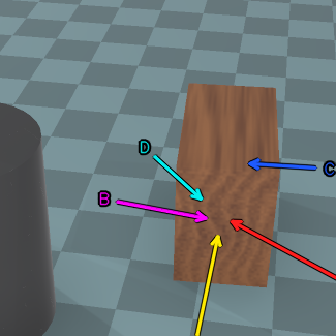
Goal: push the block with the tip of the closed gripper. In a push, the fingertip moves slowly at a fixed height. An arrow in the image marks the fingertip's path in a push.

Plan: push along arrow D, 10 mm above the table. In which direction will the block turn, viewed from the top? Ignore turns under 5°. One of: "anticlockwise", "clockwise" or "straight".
clockwise
